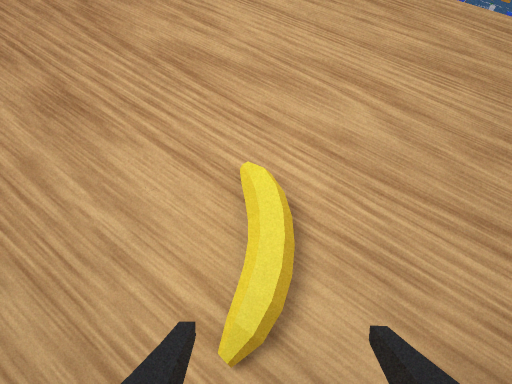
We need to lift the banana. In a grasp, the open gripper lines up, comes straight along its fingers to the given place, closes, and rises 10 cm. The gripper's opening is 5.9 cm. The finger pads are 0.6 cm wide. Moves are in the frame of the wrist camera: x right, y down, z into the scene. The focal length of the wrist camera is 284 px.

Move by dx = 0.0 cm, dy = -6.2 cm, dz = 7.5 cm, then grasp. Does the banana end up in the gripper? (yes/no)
no
